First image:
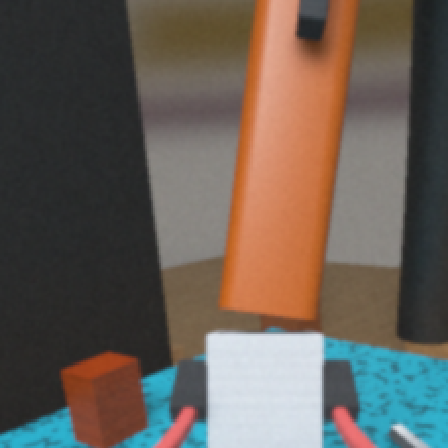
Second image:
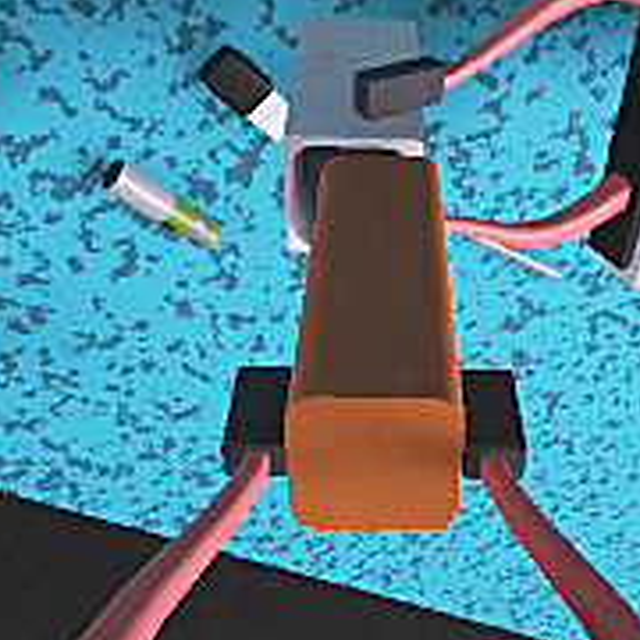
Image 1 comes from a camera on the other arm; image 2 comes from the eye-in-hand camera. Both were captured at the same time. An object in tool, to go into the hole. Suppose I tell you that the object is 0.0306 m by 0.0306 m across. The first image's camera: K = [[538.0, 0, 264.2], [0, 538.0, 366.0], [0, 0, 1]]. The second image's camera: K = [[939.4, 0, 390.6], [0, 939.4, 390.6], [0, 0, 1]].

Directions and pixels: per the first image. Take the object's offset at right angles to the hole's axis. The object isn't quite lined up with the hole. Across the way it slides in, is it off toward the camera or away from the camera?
toward
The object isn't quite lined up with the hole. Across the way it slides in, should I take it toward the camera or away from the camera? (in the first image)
away
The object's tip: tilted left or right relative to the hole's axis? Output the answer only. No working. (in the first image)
left
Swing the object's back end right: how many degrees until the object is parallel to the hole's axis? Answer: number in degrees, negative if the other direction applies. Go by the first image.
-7
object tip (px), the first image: [266, 314]
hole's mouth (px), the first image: [264, 332]
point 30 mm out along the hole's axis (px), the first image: [264, 242]
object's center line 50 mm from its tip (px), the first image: [286, 157]
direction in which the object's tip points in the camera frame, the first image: [-0.13, 0.99, 0.08]
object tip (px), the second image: [379, 211]
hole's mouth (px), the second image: [351, 199]
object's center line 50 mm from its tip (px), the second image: [377, 311]
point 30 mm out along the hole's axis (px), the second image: [348, 266]
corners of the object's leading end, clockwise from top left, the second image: [320, 154], [441, 156], [435, 263], [322, 261]
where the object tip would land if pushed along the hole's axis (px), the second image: [380, 198]
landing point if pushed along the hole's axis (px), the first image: [266, 333]
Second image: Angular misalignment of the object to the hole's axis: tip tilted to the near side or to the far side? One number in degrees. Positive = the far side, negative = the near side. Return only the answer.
+7
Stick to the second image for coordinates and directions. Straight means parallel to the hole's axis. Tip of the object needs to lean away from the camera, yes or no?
No
